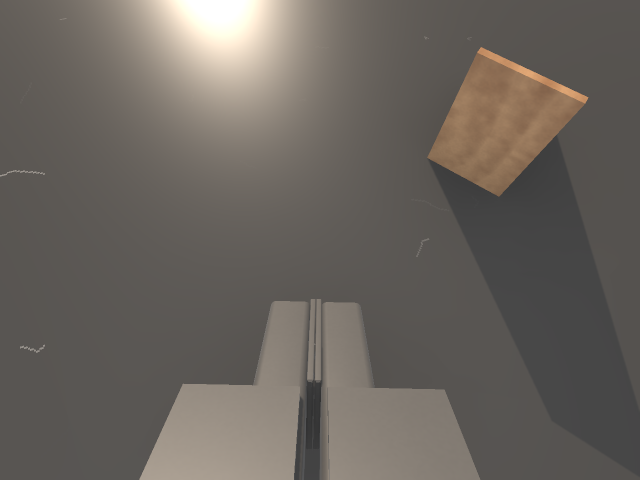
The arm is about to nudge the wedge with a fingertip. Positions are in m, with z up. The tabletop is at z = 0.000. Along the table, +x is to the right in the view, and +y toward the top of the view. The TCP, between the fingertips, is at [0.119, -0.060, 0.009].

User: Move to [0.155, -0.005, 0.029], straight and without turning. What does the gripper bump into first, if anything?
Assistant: The wedge

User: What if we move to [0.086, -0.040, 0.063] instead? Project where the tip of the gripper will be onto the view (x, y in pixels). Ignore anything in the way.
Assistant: [87, 126]
